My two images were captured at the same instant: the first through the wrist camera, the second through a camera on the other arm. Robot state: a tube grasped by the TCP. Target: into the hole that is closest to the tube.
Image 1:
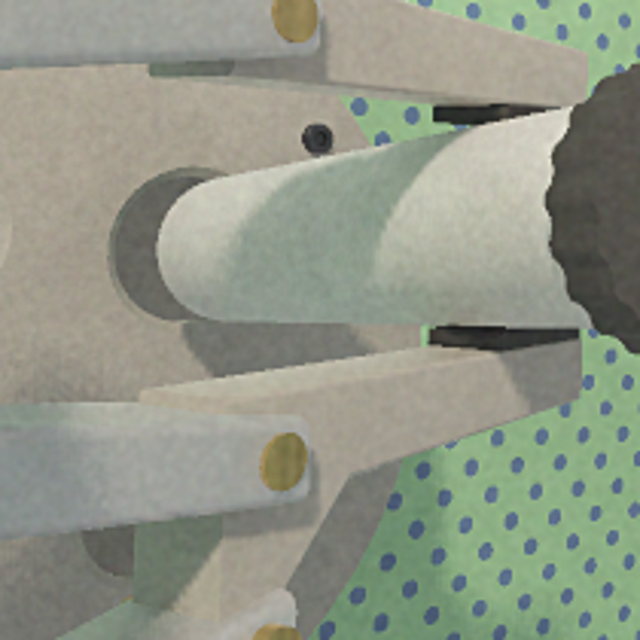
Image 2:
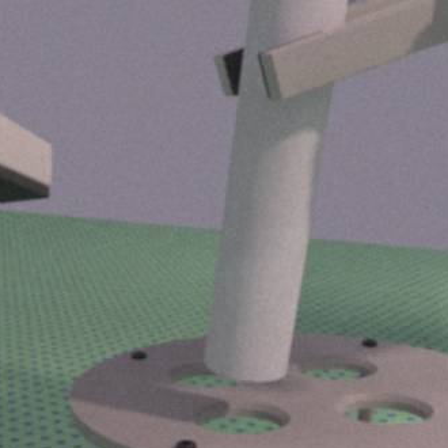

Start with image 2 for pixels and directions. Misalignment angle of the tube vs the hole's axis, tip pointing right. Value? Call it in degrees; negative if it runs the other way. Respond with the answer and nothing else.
-7

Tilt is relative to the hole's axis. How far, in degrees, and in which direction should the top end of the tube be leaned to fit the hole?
7° to the left

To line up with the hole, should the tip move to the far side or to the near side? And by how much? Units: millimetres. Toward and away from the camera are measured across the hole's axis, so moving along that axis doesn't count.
1 mm to the far side

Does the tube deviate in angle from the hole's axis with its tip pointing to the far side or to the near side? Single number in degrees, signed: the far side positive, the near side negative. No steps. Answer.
3
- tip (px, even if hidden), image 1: (229, 249)
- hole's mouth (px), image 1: (193, 250)
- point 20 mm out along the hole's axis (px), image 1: (254, 258)
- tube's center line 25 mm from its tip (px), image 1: (298, 242)
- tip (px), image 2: (244, 369)
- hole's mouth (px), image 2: (240, 417)
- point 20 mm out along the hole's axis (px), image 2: (241, 342)
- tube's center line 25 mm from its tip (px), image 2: (258, 274)
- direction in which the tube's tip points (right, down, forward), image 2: [-0.10, 0.92, 0.39]
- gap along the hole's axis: 13 mm
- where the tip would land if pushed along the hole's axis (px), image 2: (243, 418)
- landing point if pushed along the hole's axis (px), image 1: (190, 244)
